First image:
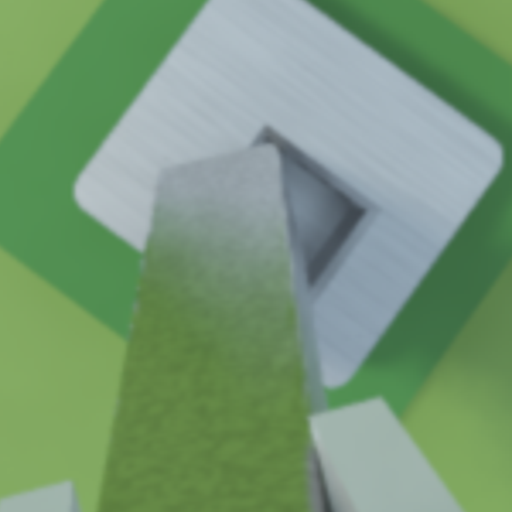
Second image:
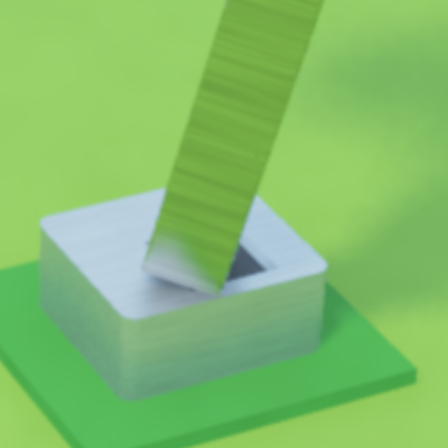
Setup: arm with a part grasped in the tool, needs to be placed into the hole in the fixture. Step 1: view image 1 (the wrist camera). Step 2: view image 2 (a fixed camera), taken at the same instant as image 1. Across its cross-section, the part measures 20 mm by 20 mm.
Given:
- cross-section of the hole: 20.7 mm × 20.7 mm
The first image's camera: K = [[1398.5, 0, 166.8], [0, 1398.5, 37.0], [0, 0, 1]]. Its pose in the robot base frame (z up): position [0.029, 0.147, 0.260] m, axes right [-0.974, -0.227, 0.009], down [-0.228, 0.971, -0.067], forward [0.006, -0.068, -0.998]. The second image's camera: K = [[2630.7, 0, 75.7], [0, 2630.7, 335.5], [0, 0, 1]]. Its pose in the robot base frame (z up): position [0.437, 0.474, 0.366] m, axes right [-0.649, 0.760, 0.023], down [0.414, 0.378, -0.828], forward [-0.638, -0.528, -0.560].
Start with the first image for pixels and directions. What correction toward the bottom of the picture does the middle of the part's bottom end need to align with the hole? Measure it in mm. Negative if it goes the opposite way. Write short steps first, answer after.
Tip at (230, 213), hole at (281, 224)
Gap along the axis ≈ 3.3 mm
Pushed straight in, it lands at (229, 212)
Its miss has a component of 12.2 px toward the top of the picture
Scale that way ≈ 6.1 px/mm
Offset = 12.2 / 6.1 = 2.0 mm
So: 2.0
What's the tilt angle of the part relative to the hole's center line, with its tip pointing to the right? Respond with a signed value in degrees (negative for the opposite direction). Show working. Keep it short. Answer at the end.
Tip at (230, 213)
50 mm back along its center line: (230, 332)
If it were straight, that would be at (251, 236)
The difference has a component of 20.8 px to the left
At about 7.86 px/mm, that's 20.8 / 7.86 = 2.6 mm
Its rear end leans asin(2.6 / 50) = 3° that way, so its tip points to the right
So: 3
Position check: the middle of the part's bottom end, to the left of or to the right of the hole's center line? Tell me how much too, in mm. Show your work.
Tip at (230, 213), hole at (281, 224)
Gap along the axis ≈ 3.3 mm
Pushed straight in, it lands at (229, 212)
Its miss has a component of 52.2 px to the left
Scale that way ≈ 6.06 px/mm
Offset = 52.2 / 6.06 = 8.6 mm
So: Left, 8.6 mm
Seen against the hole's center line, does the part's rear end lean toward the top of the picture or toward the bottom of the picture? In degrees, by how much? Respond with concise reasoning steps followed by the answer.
Tip at (230, 213)
50 mm back along its center line: (230, 332)
If it were straight, that would be at (251, 236)
The difference has a component of 97.3 px toward the bottom of the picture
At about 7.94 px/mm, that's 97.3 / 7.94 = 12.3 mm
Its rear end leans asin(12.3 / 50) = 14° that way, so its tip points toward the top of the picture
So: Down, 14 degrees
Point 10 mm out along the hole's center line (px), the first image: (287, 229)
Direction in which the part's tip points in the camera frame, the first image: [0.04, -0.18, 0.98]
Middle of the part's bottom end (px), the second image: (188, 258)
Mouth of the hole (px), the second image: (211, 255)
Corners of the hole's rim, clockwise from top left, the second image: (152, 243), (227, 225), (270, 266), (193, 286)
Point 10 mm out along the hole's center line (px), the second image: (213, 219)
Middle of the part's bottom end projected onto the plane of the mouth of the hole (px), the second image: (188, 270)
